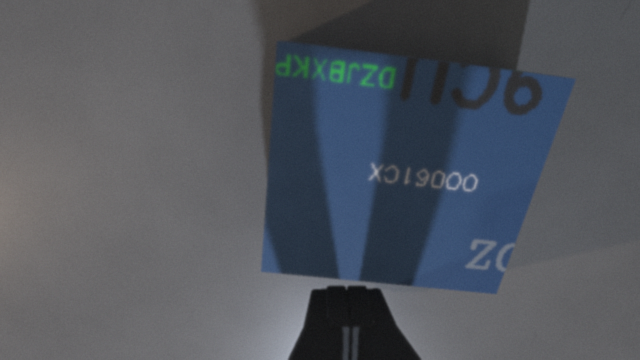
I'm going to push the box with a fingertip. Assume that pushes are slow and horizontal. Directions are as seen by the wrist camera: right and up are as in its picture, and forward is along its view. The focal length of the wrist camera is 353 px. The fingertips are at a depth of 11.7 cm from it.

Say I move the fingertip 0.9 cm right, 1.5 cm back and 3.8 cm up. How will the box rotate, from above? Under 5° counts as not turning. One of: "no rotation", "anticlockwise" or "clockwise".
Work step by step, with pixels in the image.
The push goes from (345, 311) to (379, 201).
In the image, it goes mostly up.
The center of mass is at (392, 168).
The push's line passes through the center of mass.
Pushing up, through the center of mass, slides it with almost no turn.
Answer: no rotation

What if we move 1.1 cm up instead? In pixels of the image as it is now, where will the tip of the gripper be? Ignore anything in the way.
(345, 279)

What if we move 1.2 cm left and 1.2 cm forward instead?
(311, 299)
